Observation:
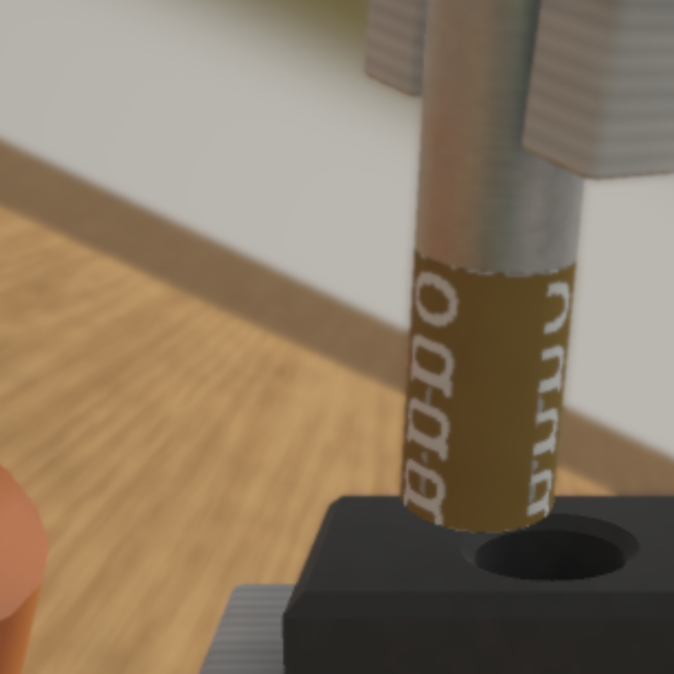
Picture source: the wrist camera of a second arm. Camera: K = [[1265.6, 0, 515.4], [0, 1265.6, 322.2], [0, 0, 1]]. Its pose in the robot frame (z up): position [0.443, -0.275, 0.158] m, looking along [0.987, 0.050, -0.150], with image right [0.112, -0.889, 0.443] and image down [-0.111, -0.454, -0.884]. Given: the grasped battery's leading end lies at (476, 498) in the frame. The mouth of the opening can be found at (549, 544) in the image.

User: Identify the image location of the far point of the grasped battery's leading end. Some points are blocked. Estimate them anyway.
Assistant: (479, 466)

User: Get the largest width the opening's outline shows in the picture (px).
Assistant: 152 px

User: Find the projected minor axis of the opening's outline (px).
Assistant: 57 px

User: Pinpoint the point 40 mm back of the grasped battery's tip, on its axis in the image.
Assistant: (510, 61)

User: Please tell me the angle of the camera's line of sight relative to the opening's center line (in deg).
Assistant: 68°

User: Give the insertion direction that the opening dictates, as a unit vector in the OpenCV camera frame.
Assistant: [0.00, 0.98, 0.21]

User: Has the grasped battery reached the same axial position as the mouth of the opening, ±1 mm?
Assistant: no

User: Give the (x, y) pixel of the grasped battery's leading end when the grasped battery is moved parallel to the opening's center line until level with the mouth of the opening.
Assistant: (477, 571)

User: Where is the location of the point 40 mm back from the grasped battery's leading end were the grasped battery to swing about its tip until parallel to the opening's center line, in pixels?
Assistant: (473, 57)

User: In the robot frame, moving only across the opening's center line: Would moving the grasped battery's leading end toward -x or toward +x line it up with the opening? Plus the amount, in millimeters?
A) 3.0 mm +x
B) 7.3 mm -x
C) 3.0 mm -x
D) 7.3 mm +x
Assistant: D

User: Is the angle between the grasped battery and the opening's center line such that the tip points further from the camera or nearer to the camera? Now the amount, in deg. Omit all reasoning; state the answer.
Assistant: further, 6°

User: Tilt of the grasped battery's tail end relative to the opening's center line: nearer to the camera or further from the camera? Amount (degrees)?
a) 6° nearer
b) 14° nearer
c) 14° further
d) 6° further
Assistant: a

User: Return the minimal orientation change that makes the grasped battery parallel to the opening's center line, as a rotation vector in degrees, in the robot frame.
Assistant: [-5, 5, -3]

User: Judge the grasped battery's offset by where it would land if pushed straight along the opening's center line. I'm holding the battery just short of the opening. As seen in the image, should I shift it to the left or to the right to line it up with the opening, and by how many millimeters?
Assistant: To the right, 7.0 mm

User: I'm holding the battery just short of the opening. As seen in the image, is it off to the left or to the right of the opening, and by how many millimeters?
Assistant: To the left, 7.0 mm

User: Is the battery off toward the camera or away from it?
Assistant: toward

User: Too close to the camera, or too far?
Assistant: Too close.

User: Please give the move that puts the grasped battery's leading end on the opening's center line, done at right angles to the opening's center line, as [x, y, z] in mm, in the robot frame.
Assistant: [7.3, -5.2, 3.3]

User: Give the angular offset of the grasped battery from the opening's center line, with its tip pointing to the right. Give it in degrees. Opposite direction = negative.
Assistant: -5

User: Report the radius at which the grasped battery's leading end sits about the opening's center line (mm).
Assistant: 9.6 mm
